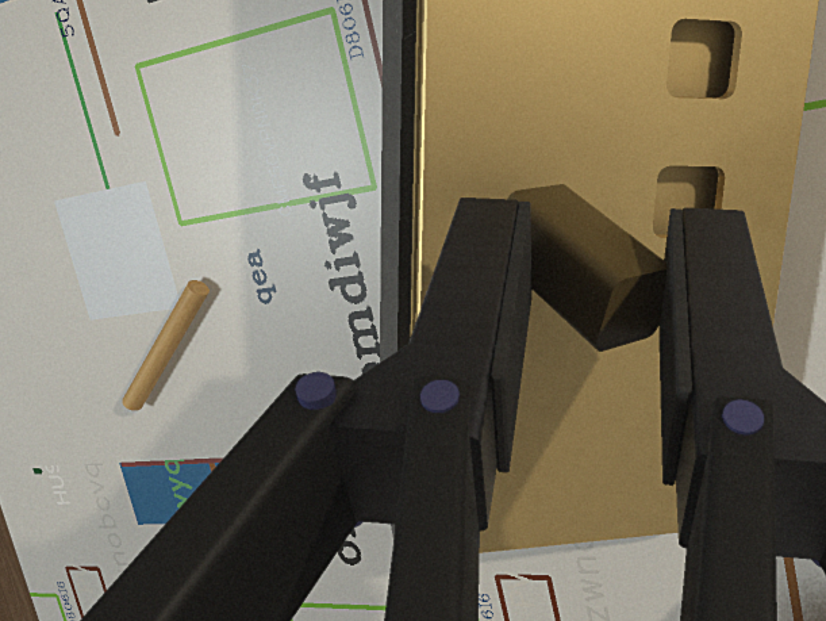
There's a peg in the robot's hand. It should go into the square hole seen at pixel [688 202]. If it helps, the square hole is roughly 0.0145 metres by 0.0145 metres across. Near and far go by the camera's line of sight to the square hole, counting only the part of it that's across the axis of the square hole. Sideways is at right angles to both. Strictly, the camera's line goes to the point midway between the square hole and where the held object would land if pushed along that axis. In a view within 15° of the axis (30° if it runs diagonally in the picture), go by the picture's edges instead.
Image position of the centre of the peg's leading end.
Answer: (532, 221)
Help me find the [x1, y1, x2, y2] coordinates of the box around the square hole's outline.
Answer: [651, 165, 726, 238]
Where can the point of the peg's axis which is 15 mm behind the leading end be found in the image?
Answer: (585, 266)
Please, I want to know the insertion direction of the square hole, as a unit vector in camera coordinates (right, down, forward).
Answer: [-0.24, -0.27, 0.93]
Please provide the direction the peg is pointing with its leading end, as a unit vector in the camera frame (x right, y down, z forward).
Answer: [-0.57, -0.52, 0.64]
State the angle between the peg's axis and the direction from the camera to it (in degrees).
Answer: 49.2°
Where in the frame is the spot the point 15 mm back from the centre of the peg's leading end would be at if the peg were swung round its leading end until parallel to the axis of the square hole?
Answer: (556, 243)
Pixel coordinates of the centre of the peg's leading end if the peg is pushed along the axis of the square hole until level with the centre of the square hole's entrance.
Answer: (515, 206)
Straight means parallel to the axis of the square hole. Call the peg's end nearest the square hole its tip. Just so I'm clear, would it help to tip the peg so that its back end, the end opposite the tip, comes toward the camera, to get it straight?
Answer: Yes
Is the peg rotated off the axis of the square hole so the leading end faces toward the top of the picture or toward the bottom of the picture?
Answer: Up
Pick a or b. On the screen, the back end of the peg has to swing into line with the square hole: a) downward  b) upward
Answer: b
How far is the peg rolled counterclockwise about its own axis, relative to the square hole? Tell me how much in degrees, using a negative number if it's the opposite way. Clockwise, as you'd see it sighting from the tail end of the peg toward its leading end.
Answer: -1.3
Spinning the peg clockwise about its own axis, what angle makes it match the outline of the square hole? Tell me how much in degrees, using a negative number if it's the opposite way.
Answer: -1.3
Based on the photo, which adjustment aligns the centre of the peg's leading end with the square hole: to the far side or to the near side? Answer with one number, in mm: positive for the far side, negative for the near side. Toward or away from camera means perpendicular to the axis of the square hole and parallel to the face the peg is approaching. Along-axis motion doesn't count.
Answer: 30.3
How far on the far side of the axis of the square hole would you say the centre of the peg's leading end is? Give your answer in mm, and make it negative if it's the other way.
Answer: -30.3
